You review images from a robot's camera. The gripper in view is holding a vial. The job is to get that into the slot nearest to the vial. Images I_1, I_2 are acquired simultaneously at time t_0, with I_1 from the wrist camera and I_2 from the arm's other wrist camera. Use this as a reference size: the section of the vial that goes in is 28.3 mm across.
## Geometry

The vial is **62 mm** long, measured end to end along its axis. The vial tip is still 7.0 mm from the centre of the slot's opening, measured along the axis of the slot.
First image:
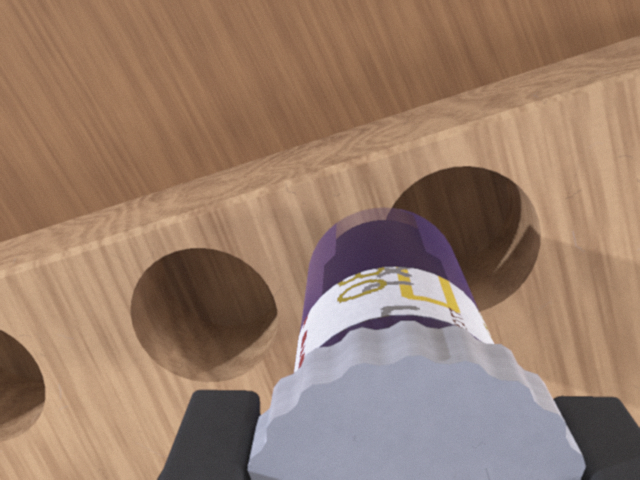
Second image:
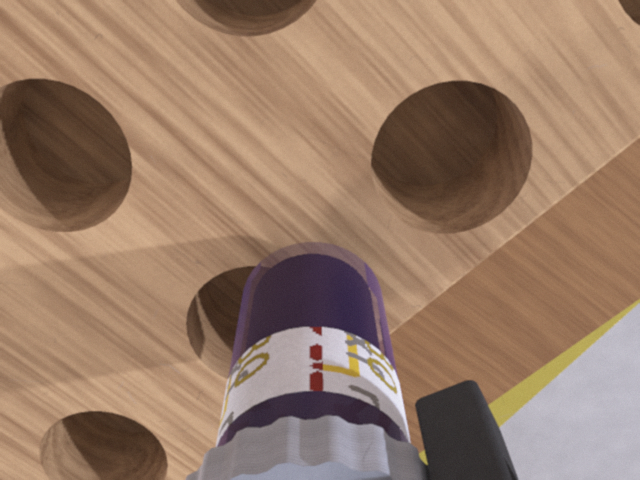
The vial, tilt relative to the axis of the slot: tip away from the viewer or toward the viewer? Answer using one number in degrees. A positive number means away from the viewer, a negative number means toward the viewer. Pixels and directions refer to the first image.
0

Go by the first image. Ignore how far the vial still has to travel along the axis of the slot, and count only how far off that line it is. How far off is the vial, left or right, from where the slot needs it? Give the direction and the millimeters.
16.3 mm left

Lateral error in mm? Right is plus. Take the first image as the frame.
-16.3 mm
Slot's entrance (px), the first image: (460, 243)
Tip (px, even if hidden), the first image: (381, 276)
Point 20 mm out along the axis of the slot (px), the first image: (479, 282)
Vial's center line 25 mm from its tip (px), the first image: (390, 338)
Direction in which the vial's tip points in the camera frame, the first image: [0.05, -0.34, 0.94]
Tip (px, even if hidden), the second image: (312, 302)
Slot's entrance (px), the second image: (257, 328)
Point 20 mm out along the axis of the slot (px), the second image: (250, 386)
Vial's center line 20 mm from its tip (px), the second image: (312, 361)
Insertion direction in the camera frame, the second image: [0.00, -0.44, 0.90]
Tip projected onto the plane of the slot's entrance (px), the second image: (312, 284)
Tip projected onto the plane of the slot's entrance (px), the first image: (380, 263)

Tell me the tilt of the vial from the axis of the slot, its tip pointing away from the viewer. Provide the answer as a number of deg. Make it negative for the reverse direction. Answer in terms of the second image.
0

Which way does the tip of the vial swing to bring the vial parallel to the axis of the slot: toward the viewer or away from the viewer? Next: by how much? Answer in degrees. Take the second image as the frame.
0°
